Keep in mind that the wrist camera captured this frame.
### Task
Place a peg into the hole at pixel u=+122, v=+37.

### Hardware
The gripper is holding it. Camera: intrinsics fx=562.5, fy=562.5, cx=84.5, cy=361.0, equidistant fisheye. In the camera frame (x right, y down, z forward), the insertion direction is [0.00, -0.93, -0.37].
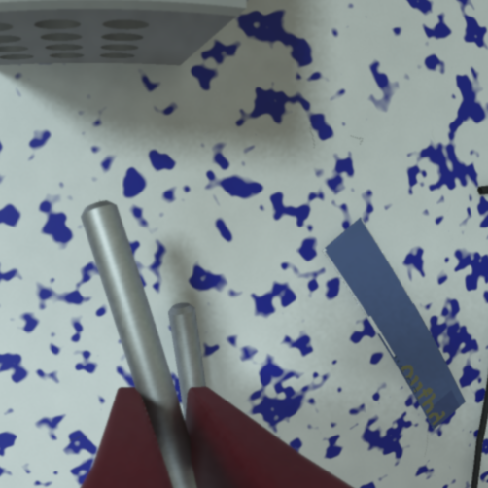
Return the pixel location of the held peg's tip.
(96, 204)
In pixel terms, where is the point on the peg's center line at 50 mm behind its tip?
(173, 448)
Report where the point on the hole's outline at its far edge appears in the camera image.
(121, 40)
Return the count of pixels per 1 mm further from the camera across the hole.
1.0
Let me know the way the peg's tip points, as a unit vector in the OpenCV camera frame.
[-0.31, -0.95, -0.08]
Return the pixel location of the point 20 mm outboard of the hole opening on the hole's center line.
(121, 139)
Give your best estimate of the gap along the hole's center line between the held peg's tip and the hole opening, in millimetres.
32.7 mm
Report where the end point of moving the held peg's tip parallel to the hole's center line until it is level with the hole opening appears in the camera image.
(96, 37)
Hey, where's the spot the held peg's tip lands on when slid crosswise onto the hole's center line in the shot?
(121, 205)
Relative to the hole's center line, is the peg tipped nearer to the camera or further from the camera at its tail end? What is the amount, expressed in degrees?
nearer, 16.6 degrees
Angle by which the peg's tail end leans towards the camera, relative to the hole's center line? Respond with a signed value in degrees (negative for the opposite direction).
16.6
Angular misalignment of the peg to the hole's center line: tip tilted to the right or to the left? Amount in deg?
left, 18.5 degrees
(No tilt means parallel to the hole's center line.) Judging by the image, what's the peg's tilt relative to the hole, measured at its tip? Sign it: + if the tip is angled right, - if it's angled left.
-18.5°
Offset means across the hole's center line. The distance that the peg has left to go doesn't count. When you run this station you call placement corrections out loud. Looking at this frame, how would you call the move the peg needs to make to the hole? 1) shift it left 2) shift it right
2
